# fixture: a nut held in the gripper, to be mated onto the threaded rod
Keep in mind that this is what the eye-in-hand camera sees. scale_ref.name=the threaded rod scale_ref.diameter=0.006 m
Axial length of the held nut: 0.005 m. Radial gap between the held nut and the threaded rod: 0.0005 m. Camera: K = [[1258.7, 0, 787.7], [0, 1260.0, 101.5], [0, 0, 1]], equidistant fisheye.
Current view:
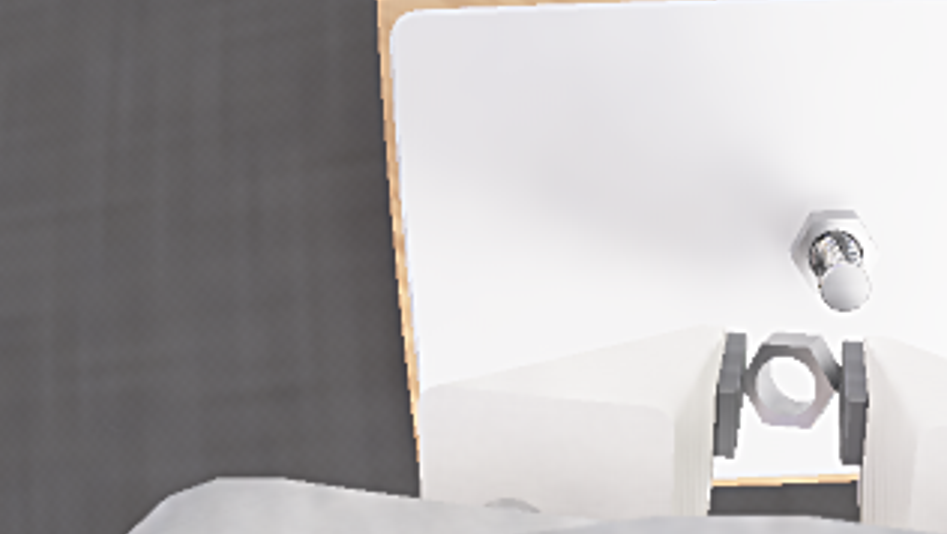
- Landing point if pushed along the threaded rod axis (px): (799, 366)
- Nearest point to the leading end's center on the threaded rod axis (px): (846, 293)
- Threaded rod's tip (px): (845, 288)
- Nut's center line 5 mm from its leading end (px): (786, 386)
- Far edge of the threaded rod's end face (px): (850, 312)

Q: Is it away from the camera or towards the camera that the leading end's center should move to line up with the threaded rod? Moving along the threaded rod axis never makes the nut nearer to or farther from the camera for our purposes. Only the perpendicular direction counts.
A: Towards

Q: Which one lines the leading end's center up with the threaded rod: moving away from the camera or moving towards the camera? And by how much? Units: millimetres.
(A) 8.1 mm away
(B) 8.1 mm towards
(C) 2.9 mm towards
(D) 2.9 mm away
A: B
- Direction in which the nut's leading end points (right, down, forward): [0.31, -0.11, 0.94]
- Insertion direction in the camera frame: [-0.04, -0.15, 0.99]

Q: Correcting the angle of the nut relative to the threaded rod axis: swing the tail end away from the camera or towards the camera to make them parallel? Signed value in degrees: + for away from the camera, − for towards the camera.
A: 6
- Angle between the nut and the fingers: 17 deg
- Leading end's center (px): (799, 372)

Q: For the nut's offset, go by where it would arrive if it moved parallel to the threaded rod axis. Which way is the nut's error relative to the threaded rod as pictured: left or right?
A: Left

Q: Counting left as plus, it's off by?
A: 7.1 mm
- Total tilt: 21 deg
